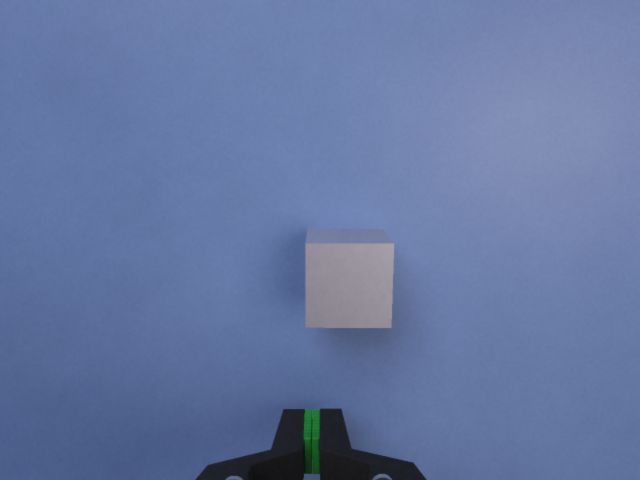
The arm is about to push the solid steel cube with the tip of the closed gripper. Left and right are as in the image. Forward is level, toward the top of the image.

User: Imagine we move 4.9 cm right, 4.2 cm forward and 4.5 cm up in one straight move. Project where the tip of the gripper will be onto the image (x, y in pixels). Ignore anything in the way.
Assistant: (526, 367)

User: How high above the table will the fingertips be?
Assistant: 5.7 cm

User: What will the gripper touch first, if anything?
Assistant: Nothing

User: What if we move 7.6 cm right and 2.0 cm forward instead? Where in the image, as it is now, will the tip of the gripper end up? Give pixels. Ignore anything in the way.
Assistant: (543, 371)

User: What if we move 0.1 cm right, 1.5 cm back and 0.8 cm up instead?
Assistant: (314, 479)

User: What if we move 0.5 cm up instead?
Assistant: (312, 434)

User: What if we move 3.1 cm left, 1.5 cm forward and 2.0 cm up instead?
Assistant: (205, 415)
